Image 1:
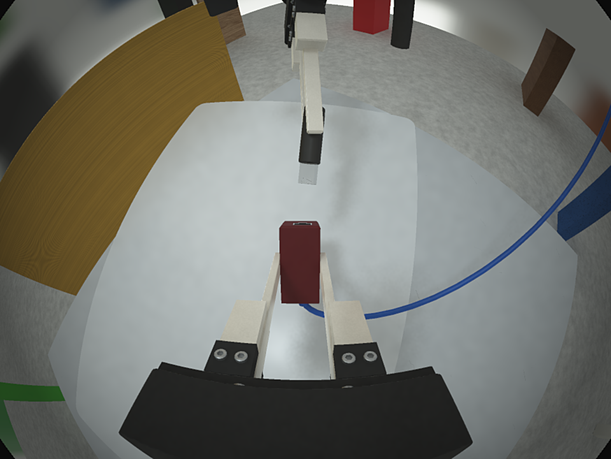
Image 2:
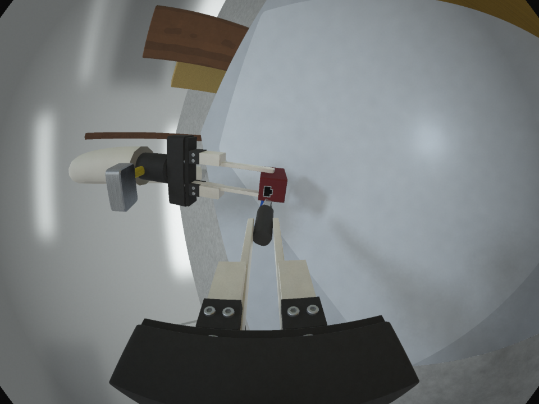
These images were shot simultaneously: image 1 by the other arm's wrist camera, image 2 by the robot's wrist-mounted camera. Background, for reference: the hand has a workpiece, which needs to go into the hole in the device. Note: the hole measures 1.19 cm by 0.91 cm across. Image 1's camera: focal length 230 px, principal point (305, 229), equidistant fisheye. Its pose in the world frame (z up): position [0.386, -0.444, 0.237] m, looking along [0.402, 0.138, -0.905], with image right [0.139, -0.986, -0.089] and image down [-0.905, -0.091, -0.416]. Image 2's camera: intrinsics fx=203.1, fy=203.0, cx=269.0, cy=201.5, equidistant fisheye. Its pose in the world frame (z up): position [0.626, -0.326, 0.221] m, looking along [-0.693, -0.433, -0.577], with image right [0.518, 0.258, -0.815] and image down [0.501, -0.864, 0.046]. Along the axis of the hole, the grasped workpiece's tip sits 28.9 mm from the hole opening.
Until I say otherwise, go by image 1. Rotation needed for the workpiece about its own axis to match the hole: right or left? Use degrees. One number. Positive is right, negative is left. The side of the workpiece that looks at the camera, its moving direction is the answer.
+22
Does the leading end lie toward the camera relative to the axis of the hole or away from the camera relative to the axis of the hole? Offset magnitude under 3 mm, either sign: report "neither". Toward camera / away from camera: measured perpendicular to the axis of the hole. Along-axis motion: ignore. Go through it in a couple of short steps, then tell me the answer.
Image 1: leading end at (307, 184), hole at (302, 224)
Image 2: leading end at (266, 204), hole at (267, 191)
Let g be the gap along the axis, d the offset away from image 1's camera, and s the offset to the right in image 1
s ≈ 3.4 mm
In image 1 it looks 28.7 mm out along the axis: 0.99 g + 0.13 d = 28.7
In image 2 it looks -0.4 mm across the axis (right is positive): 1.0 d - 0.07 s = -0.4
Solving: g = 29.0 mm, d = -0.2 mm
Final answer: neither
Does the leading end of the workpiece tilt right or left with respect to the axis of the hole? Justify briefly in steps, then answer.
Leading end at (307, 184)
30 mm back along its center line: (311, 142)
If it were straight, that would be at (307, 143)
The difference has a component of 4.1 px right
At about 1.39 px/mm, that's 4.1 / 1.39 = 2.9 mm
Its back end leans asin(2.9 / 30) = 6° that way, so its leading end points left
Final answer: Left
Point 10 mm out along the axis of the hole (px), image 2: (267, 194)
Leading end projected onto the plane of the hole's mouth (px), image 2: (266, 194)
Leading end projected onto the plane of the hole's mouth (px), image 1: (307, 224)
